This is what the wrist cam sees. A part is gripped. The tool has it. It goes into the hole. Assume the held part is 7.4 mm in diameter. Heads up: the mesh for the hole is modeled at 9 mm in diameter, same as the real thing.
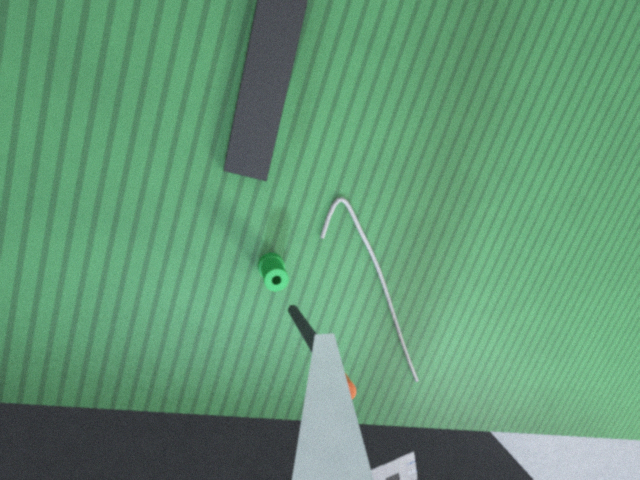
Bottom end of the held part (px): [289, 305]
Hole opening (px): [276, 280]
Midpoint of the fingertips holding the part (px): [326, 358]
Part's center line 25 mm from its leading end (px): [295, 313]
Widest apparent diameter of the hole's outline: 10 px
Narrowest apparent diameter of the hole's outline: 9 px
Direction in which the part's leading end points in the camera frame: [-0.24, -0.04, 0.97]
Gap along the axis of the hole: 44.6 mm
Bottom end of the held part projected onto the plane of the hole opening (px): [280, 281]

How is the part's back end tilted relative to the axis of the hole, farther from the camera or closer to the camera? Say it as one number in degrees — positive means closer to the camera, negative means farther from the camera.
+14

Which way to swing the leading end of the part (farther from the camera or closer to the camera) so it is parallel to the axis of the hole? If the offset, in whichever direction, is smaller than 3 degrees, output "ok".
Closer

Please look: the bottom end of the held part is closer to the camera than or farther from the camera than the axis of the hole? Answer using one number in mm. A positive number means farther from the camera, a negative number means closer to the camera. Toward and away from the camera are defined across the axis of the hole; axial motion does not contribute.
+2.5

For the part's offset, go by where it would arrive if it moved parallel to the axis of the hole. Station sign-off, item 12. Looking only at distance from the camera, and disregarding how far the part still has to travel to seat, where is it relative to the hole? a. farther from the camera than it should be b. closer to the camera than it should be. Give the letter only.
a
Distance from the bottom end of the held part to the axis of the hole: 3.6 mm
